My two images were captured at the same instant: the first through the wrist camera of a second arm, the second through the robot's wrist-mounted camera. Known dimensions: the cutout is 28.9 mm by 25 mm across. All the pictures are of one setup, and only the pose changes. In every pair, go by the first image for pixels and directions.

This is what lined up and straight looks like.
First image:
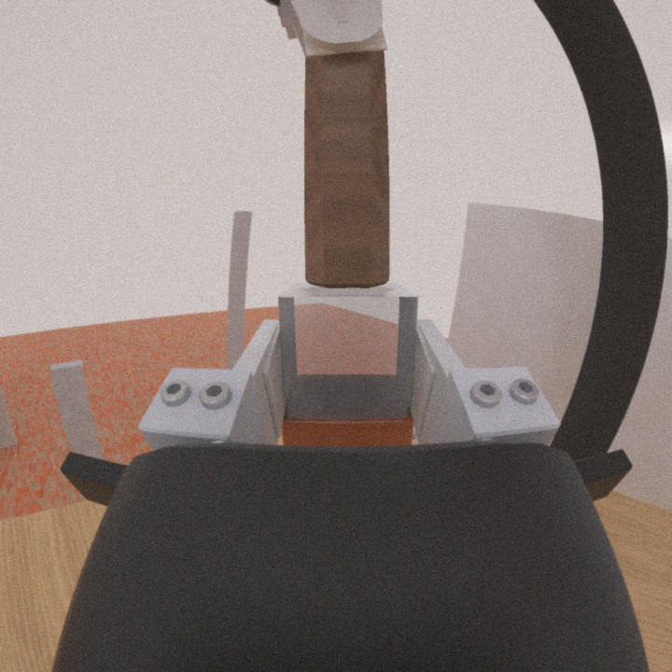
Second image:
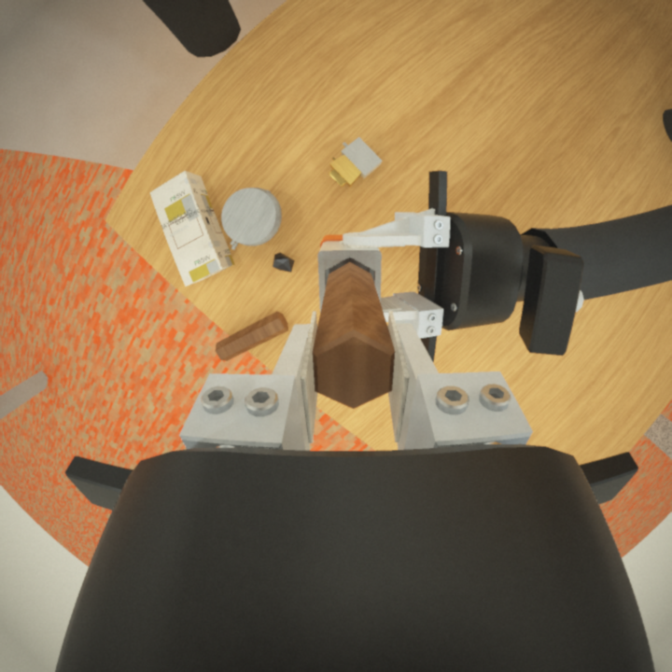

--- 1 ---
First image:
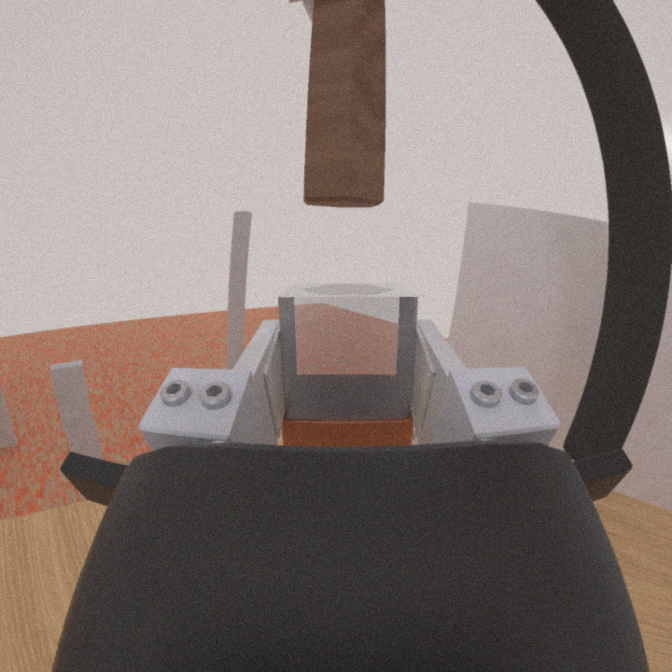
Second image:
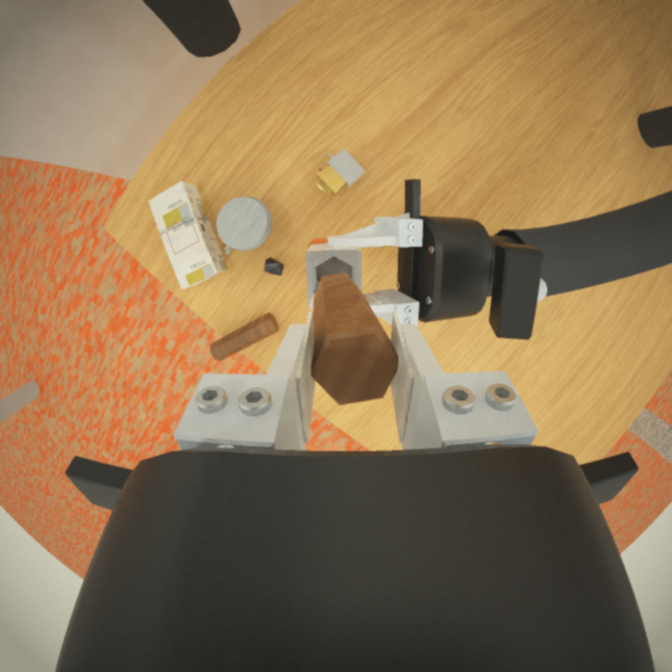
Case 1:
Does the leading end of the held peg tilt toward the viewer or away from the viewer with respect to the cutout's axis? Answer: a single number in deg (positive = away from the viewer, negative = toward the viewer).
3
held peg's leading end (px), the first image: [341, 204]
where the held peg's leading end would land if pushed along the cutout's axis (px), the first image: [341, 289]

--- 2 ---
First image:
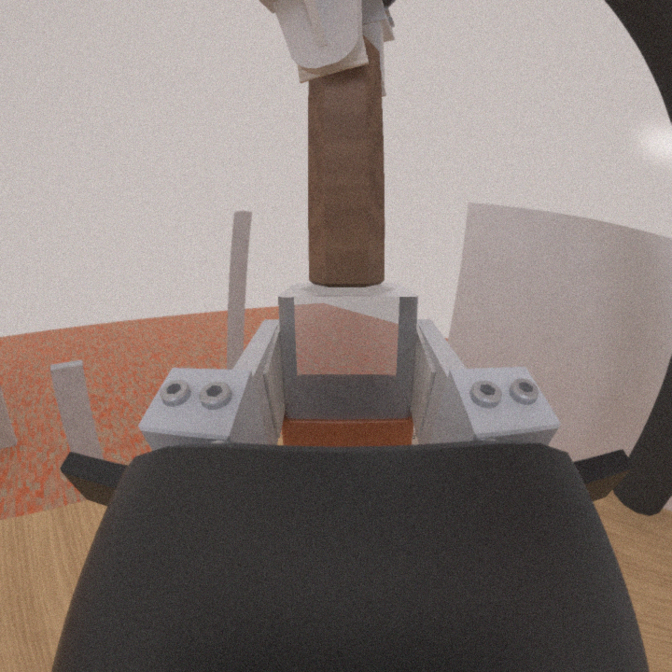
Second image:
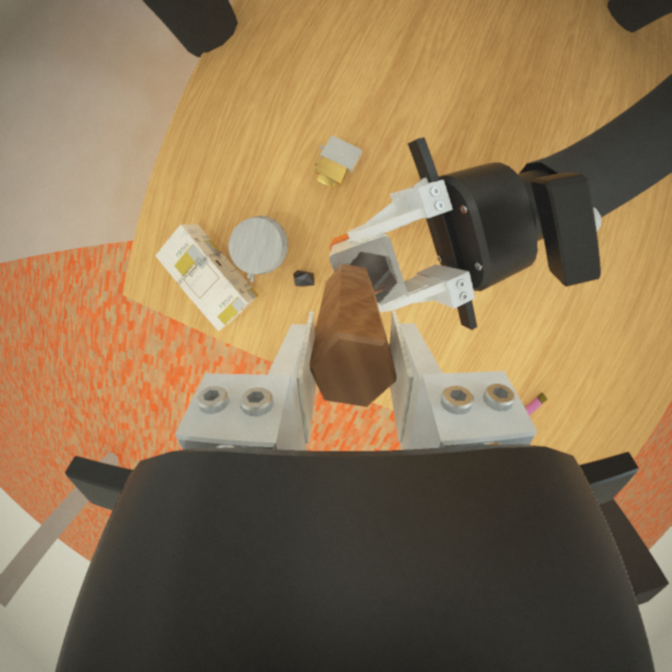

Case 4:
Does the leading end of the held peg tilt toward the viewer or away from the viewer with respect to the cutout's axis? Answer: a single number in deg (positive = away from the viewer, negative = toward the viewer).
0
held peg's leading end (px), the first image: [346, 283]
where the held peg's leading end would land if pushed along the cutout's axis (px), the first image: [346, 284]

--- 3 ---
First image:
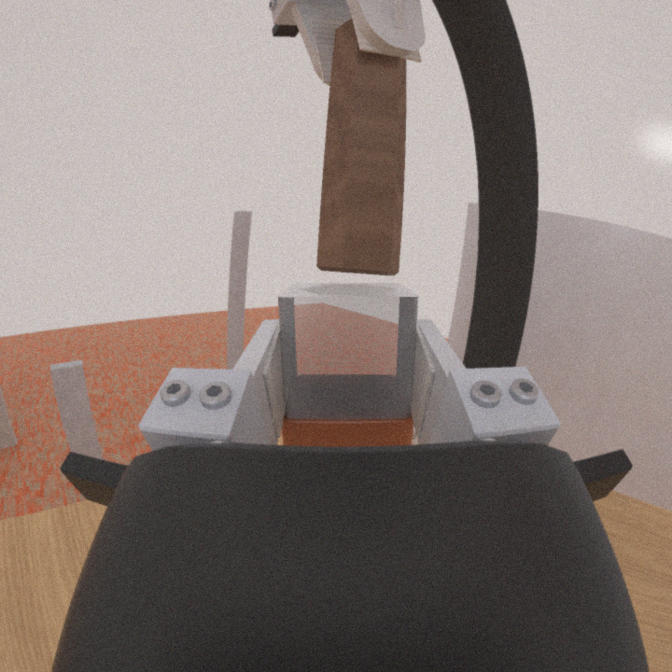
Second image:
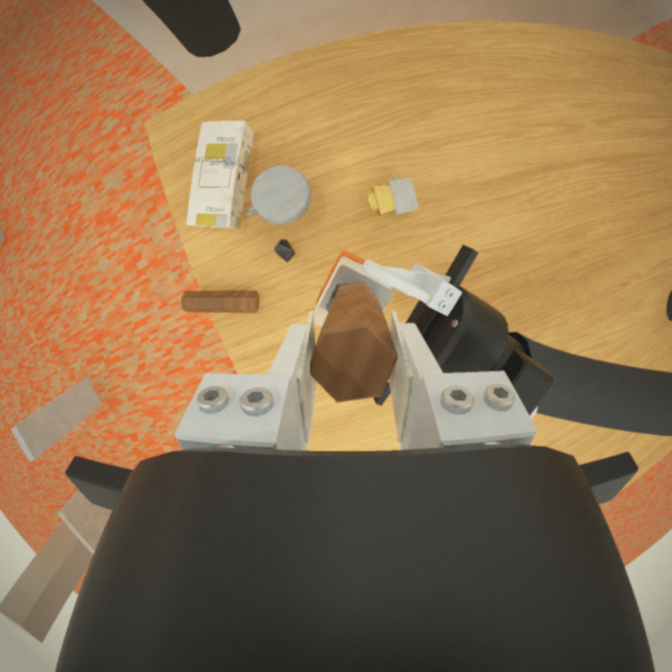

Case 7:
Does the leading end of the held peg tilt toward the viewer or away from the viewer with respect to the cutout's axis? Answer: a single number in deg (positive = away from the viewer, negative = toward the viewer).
-4
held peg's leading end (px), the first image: [358, 273]
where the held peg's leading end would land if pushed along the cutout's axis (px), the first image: [358, 288]

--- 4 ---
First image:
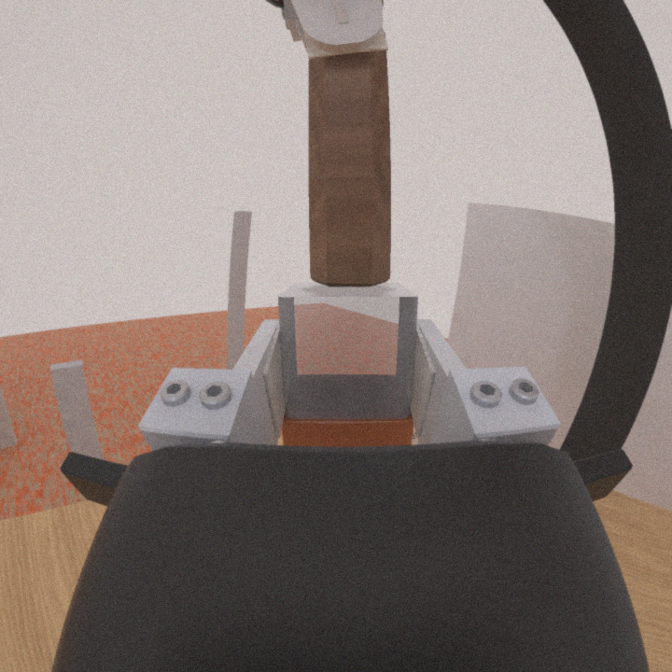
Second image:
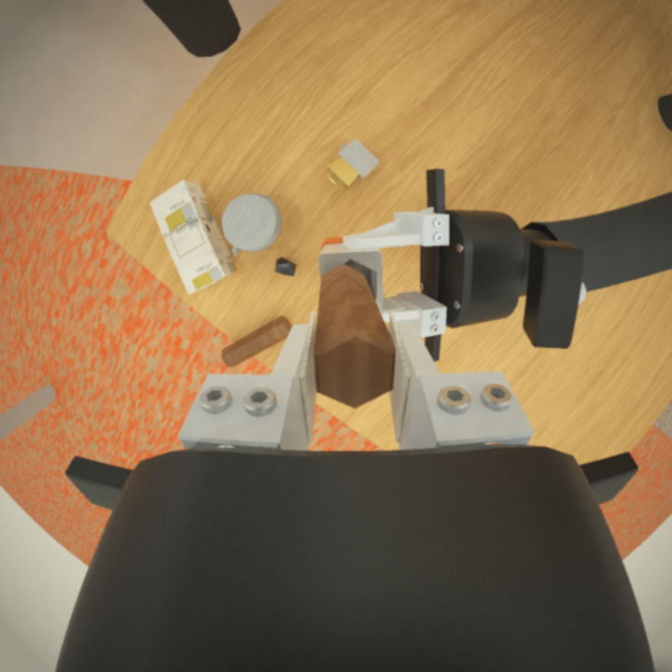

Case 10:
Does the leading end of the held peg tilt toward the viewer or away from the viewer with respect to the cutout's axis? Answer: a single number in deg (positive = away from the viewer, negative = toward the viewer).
3
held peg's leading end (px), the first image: [350, 281]
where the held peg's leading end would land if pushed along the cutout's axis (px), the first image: [350, 286]

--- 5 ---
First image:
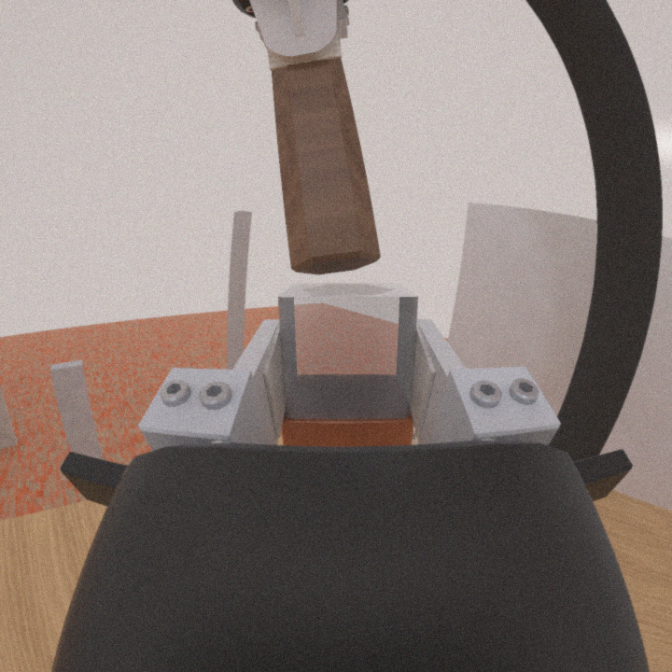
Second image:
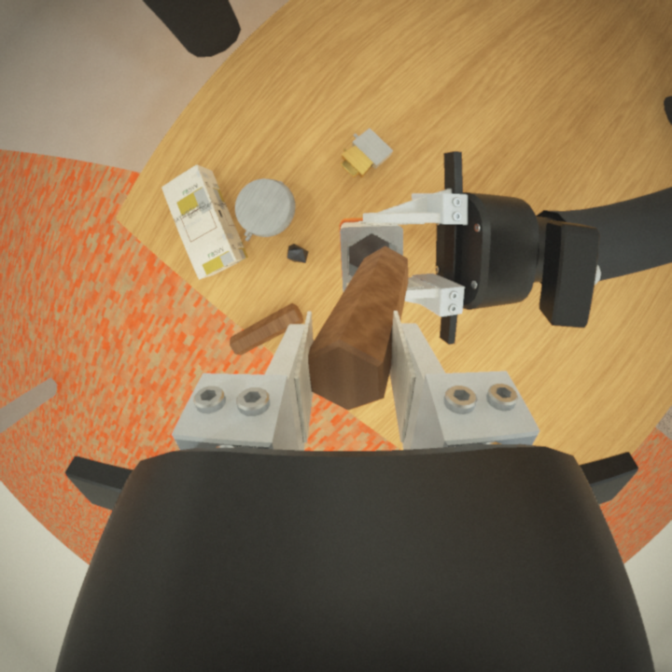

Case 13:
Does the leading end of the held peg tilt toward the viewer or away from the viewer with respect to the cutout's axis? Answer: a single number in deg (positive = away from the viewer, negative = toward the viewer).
-14
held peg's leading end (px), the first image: [336, 266]
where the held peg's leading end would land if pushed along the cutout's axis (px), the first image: [336, 291]
